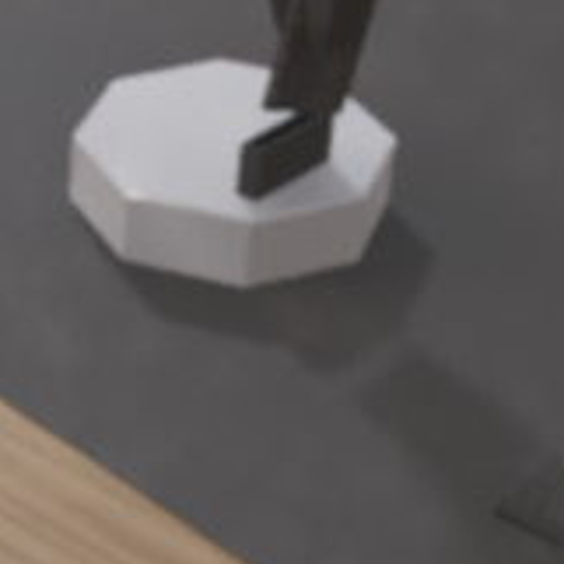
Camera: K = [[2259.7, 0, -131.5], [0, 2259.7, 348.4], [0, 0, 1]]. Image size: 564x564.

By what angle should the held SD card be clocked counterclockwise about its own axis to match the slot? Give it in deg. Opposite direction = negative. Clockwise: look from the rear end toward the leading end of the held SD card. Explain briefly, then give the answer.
Across its leading end, its midline runs from x=262, y=110 to x=339, y=113
Matched to the slot, that would run from x=271, y=114 to x=329, y=108
So it's rolled about 15° clockwise
Answer: 15
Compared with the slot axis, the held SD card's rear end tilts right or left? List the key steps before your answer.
Leading end at x=301, y=111
10 mm back along its center line: x=313, y=71
If it were straight, that would be at x=305, y=73
The difference has a component of 7.5 px right
At about 4.4 px/mm, that's 7.5 / 4.4 = 1.7 mm
Its rear end leans asin(1.7 / 10) = 10° that way, so its leading end points left
Answer: Right
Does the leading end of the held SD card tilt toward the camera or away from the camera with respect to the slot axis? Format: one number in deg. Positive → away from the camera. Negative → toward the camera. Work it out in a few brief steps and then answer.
If it were straight, the held SD card would be seen about 61° from end-on
It's seen about 76° from end-on
Its rear end leans 76 - 61 = 15° away from the camera, so its leading end points toward the camera
Answer: -15
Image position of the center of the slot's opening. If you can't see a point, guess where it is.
x=288, y=126
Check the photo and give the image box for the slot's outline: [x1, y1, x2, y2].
[248, 105, 328, 148]
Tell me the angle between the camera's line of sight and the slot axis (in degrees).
61°
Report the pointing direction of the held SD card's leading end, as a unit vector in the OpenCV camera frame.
[-0.21, 0.90, 0.38]
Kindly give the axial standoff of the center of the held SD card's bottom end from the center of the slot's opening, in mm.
5.3 mm
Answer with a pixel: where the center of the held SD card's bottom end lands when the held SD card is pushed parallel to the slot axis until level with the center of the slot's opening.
x=299, y=131
